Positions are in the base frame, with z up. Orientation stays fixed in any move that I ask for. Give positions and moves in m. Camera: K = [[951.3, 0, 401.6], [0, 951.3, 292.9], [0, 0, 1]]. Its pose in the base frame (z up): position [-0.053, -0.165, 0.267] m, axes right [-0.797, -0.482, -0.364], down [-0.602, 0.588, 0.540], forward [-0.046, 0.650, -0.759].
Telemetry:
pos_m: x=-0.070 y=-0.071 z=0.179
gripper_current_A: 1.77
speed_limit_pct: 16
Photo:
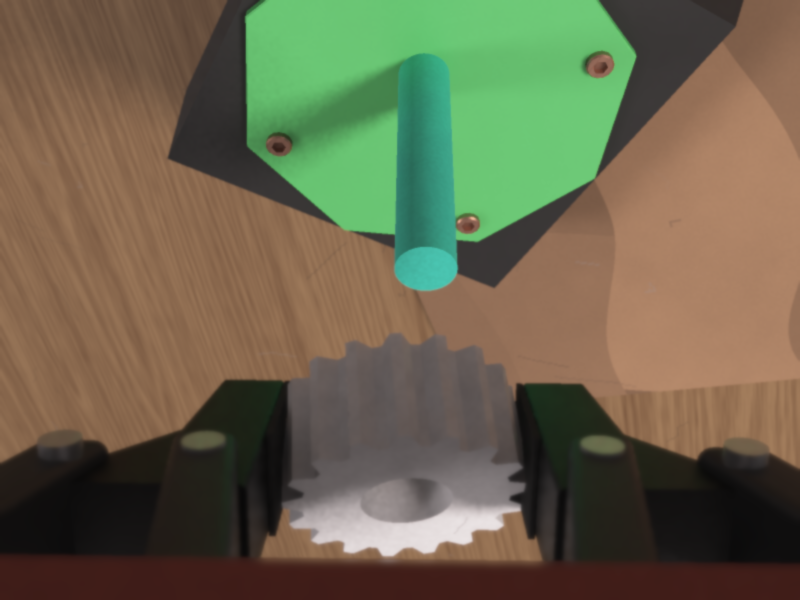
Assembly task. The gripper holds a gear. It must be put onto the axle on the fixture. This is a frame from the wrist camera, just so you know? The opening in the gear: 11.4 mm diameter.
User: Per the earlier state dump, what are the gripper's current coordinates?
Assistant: x=-0.070 y=-0.071 z=0.179
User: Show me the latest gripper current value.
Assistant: 1.77 A
